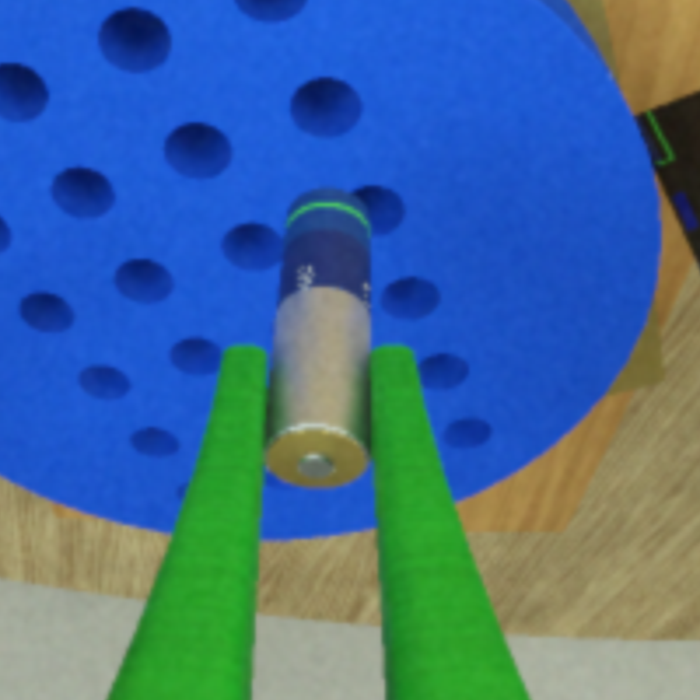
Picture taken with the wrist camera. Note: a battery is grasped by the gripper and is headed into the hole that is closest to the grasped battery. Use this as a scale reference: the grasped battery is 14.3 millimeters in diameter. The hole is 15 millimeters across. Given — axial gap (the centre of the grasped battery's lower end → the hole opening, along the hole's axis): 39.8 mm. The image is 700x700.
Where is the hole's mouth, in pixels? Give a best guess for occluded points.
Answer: x=325, y=108
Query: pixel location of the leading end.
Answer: x=328, y=219
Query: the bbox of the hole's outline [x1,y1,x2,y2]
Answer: [289, 77, 362, 138]
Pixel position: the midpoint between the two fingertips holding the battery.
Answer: x=318, y=374
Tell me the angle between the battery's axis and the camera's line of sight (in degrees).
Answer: 38.8°
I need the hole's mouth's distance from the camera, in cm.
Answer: 18.6 cm
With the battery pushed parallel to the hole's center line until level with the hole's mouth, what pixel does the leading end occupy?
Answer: x=326, y=99
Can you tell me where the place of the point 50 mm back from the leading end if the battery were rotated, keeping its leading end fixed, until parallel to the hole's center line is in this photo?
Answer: x=331, y=460
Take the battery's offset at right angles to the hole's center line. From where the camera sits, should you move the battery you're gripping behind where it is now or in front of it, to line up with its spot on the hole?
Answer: Behind
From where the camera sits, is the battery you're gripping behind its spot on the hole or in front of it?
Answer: In front
